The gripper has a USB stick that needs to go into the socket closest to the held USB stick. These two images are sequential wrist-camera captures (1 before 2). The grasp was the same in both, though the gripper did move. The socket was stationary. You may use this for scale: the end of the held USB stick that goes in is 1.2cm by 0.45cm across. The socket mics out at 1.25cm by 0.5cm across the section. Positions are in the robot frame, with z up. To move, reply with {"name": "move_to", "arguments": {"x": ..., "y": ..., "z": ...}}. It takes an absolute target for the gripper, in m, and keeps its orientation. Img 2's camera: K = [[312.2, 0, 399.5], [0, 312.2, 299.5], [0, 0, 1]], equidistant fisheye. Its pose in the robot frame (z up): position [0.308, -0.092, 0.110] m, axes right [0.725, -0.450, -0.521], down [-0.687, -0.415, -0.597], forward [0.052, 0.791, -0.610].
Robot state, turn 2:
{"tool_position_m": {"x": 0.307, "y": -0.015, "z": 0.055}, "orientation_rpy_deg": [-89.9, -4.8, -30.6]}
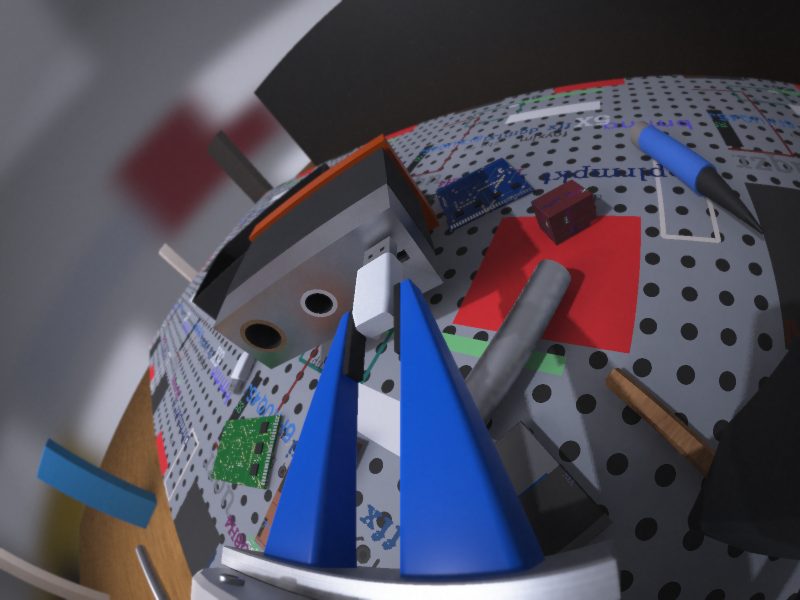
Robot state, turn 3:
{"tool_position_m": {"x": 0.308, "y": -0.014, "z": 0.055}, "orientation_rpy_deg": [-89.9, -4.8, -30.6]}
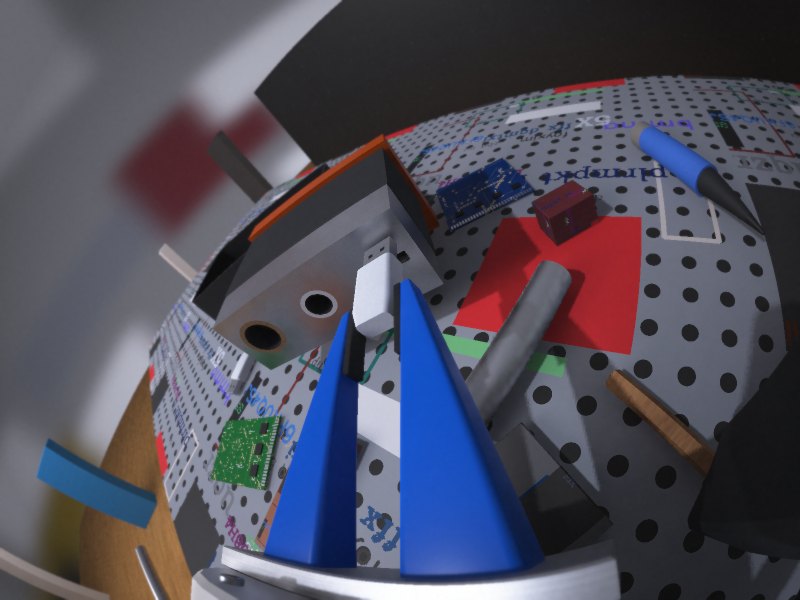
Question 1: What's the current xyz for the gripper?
{"x": 0.308, "y": -0.014, "z": 0.055}
